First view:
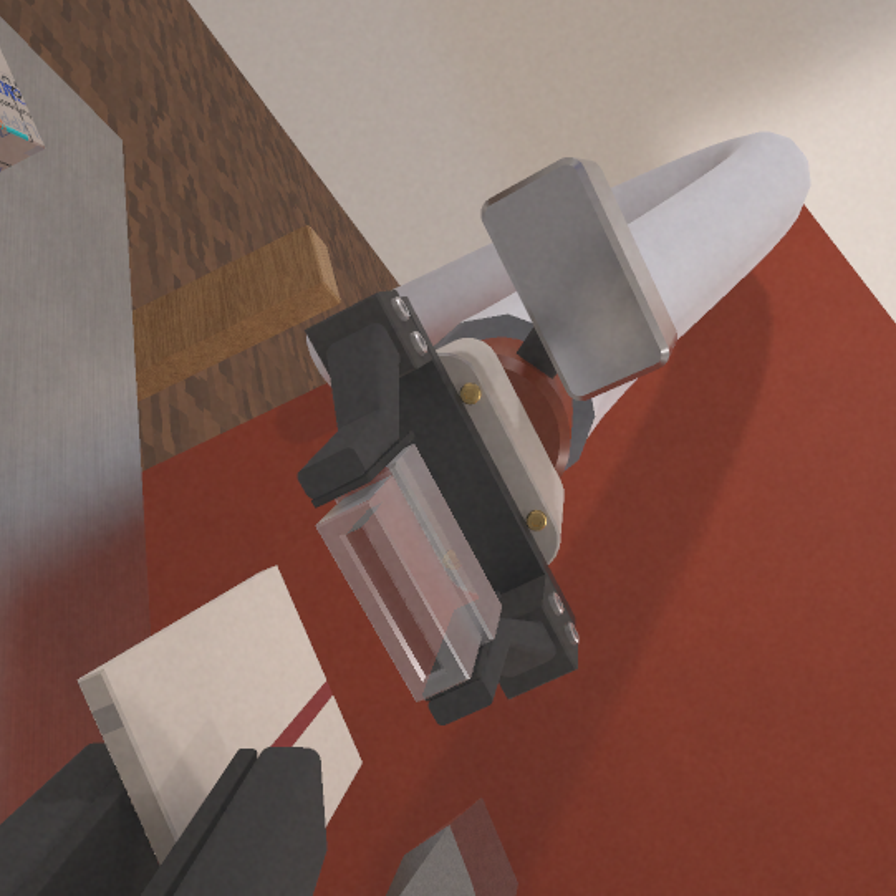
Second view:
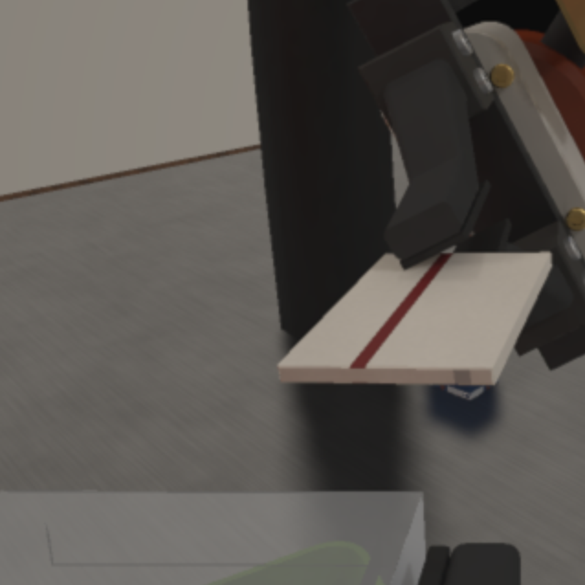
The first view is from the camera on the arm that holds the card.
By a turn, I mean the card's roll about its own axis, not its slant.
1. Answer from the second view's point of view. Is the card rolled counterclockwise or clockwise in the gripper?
Clockwise

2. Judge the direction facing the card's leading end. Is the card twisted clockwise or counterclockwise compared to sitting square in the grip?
Clockwise
